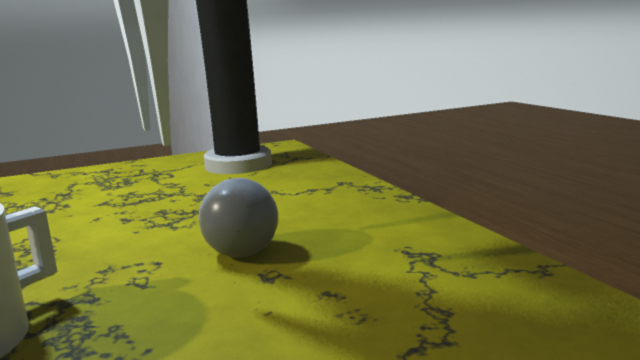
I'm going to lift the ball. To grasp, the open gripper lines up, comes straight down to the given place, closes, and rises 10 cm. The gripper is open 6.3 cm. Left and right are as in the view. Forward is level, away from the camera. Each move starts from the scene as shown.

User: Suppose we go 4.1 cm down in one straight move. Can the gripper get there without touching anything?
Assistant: Yes

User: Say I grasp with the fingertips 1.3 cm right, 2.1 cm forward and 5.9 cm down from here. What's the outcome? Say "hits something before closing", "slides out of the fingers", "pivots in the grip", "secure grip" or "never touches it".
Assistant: never touches it

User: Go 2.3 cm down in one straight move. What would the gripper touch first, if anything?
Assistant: Nothing

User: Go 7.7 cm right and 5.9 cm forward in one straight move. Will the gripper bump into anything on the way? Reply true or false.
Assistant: false
